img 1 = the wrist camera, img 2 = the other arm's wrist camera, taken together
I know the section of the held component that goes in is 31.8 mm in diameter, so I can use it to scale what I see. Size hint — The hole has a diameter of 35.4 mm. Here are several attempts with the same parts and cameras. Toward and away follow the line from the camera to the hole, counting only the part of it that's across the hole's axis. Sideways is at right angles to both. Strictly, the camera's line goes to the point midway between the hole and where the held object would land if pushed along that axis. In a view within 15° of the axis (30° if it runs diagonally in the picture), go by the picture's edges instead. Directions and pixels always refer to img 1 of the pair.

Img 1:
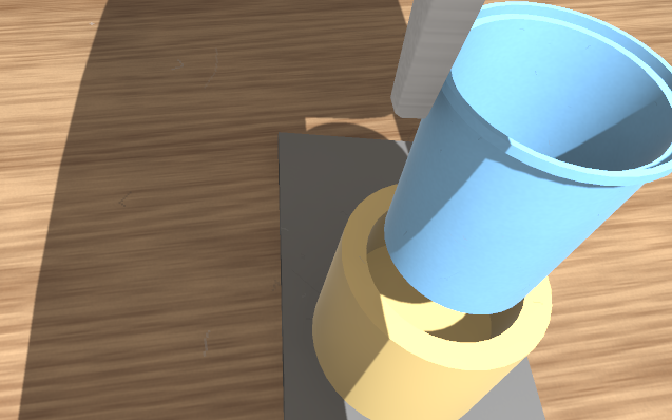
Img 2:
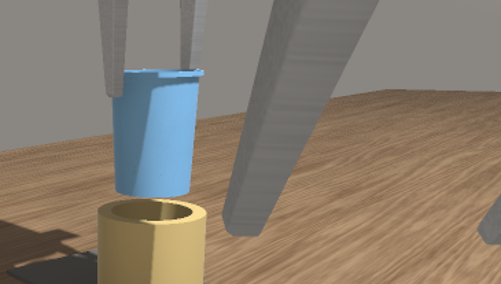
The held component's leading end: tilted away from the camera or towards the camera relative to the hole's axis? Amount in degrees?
0°

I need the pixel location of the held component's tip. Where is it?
(457, 244)

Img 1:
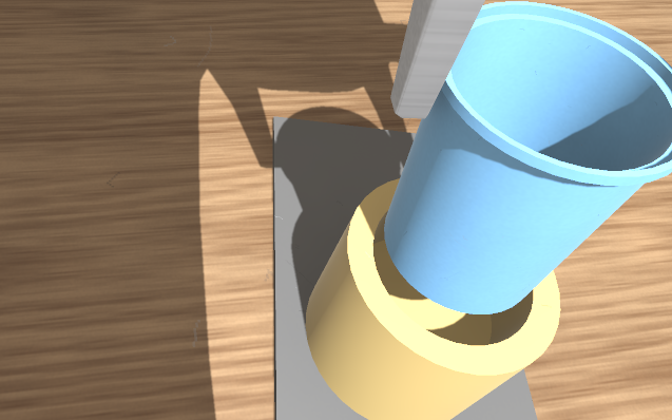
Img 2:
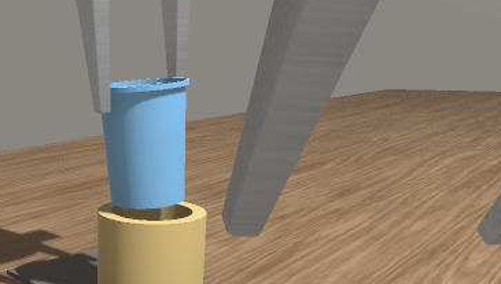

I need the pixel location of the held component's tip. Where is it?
(457, 244)

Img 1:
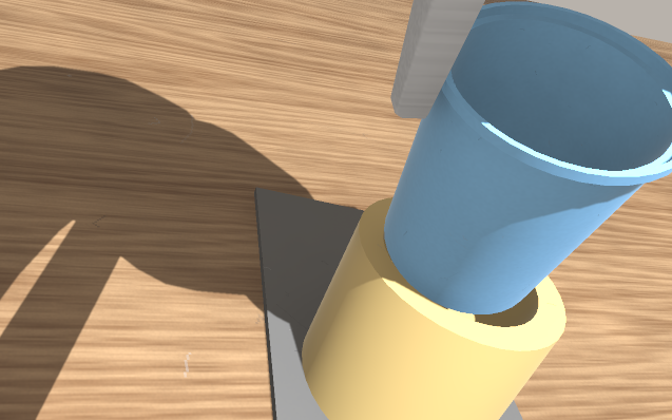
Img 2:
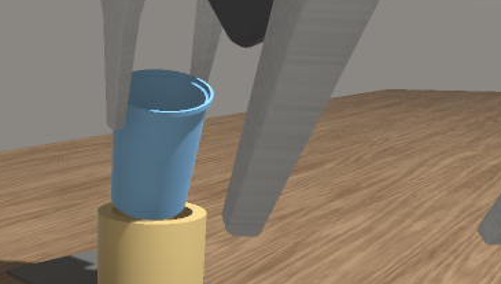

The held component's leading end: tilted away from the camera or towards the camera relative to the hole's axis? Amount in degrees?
21° away

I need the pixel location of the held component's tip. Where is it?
(457, 244)

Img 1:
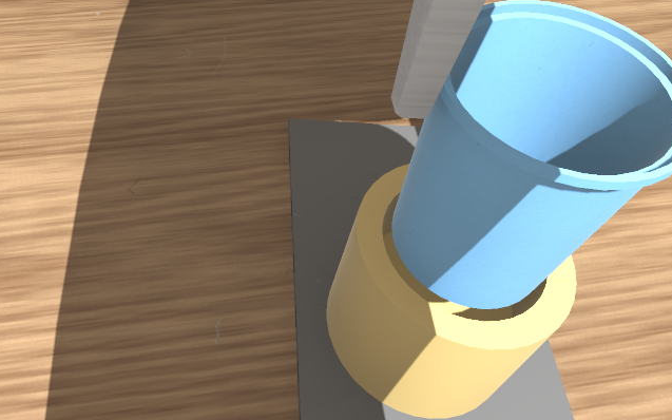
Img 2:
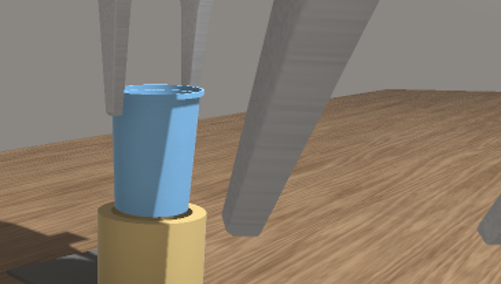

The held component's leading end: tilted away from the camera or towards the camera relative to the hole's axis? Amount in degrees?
3° away

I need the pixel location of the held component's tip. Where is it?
(465, 238)
